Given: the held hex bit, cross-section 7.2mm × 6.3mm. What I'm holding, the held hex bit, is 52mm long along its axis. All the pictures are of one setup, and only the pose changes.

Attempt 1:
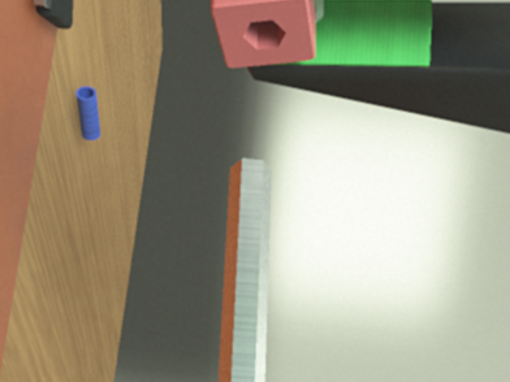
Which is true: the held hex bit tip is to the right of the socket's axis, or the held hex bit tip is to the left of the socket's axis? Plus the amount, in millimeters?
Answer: 2 mm left
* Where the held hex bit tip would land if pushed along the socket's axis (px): (256, 37)
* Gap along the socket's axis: 29 mm

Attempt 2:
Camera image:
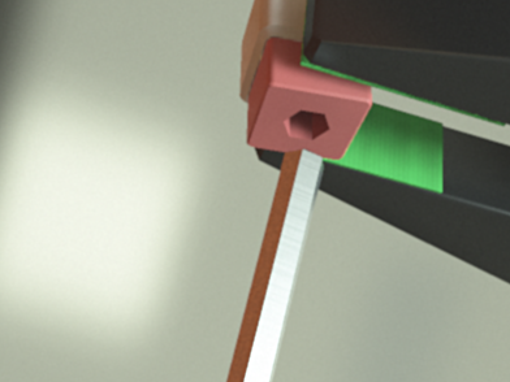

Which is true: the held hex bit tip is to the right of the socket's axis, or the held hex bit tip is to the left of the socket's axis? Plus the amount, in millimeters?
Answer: 0 mm
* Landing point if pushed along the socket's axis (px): (304, 130)
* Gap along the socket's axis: 6 mm
